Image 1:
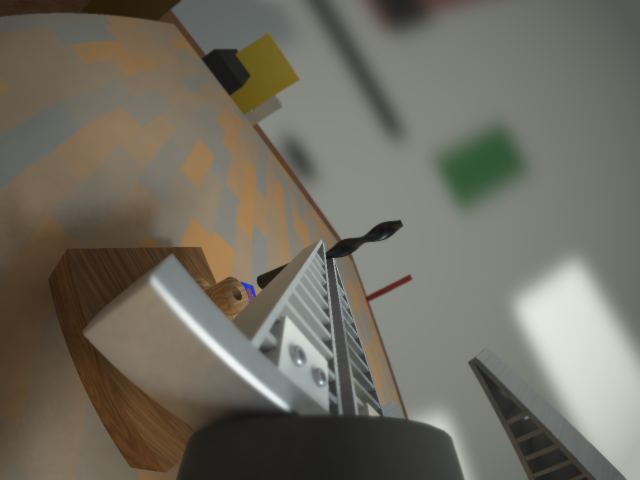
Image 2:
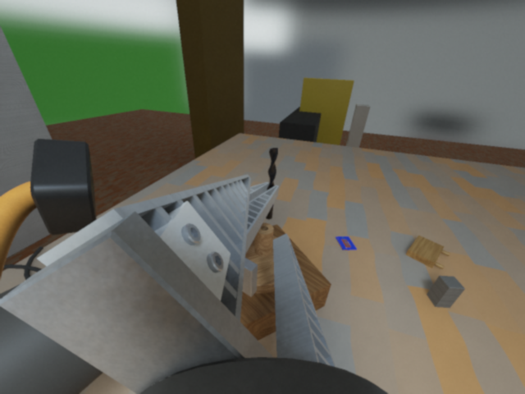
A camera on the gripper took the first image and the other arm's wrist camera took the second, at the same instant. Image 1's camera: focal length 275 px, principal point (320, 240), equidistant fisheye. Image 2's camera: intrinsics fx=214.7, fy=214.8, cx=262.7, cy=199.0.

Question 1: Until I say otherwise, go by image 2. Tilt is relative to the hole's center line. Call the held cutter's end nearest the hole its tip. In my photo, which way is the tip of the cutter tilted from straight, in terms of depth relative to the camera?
Away from the camera
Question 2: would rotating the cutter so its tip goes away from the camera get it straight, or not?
no
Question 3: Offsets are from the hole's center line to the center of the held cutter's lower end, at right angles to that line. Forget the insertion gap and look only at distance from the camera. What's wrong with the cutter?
Too far from the camera.
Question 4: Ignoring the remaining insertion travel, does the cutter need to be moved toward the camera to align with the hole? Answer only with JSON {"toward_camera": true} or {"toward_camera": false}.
{"toward_camera": true}
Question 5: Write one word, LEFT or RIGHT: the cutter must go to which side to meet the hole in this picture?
LEFT
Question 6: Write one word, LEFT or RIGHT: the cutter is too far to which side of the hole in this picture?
RIGHT
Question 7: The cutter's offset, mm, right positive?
4.0 mm
